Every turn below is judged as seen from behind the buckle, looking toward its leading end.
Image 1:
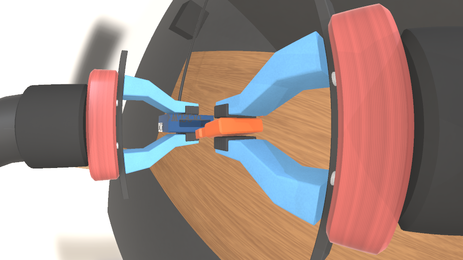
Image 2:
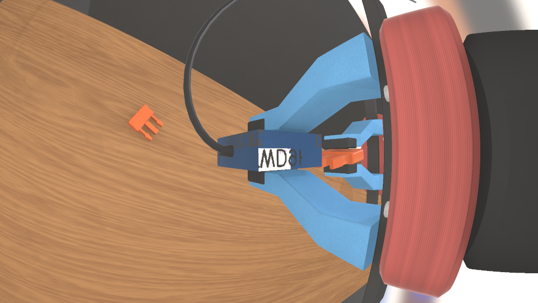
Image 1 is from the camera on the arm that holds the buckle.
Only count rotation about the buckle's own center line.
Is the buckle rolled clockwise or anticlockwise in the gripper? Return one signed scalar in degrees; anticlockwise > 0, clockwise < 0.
1.7
